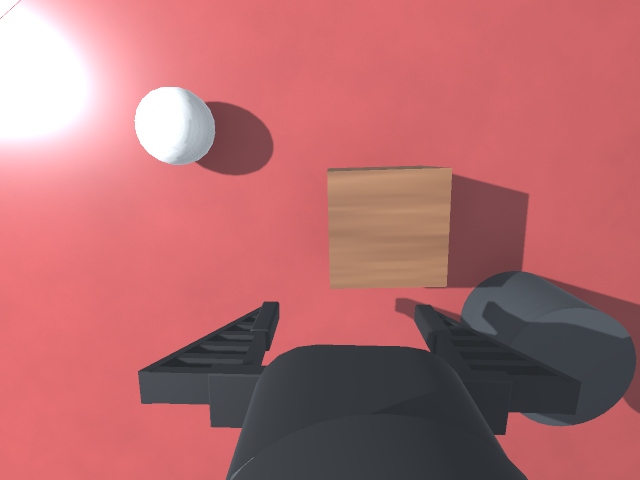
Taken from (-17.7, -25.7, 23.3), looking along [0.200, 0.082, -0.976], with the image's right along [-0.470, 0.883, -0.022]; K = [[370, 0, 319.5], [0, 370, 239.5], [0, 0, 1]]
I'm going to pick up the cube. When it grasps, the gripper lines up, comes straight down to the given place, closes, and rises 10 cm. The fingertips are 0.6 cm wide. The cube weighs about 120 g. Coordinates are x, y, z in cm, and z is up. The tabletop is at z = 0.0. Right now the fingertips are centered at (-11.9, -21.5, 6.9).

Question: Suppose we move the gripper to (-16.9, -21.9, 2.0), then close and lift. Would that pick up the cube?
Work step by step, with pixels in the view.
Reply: Open fingertips: (322, 202) and (434, 204)
Their height above the table: 2.0 cm
Way in: clear.
The fingers overlap it by 3.8 cm from their tips.
Width at the pads: 5.7 cm
Once gripped, the pads press on it head-on.
Weight: about 120 g
Center of mass: (380, 220), 0.9 cm horizontally from the middle of where it's gripped
The pads can hold that.
Answer: Yes.
